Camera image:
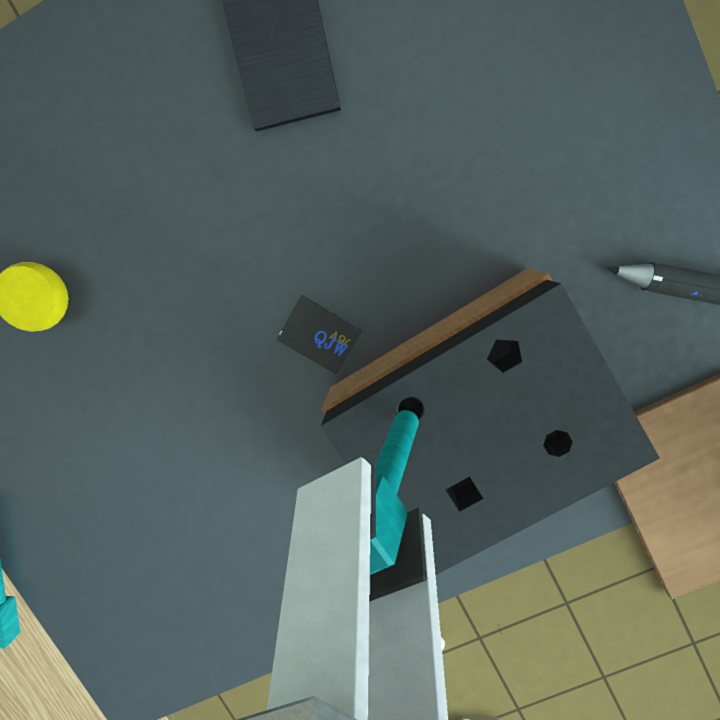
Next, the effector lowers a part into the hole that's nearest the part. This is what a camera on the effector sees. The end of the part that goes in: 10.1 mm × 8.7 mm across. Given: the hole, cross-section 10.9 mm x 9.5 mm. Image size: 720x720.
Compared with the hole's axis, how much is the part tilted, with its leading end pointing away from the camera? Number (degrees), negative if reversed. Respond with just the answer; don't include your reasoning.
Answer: -5
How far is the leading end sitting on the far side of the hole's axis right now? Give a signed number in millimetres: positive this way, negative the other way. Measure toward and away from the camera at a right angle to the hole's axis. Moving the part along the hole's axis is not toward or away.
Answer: 1.7
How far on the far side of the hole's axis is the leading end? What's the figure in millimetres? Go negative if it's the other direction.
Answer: 1.7
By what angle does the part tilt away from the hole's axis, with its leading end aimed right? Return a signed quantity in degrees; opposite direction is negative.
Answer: 10
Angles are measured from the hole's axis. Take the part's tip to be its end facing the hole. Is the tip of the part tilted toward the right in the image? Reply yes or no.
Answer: yes
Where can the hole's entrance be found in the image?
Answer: (410, 409)
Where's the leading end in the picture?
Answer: (406, 421)
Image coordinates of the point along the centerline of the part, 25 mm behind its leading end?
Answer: (395, 452)
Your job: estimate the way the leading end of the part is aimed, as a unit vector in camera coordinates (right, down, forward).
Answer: [0.22, -0.30, 0.93]
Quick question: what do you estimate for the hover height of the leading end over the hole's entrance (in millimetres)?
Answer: 7.7
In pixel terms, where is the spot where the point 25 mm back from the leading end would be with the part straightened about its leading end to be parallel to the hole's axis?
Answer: (408, 446)
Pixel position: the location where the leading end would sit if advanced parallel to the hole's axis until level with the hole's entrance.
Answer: (406, 414)
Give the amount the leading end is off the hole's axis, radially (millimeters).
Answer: 2.5
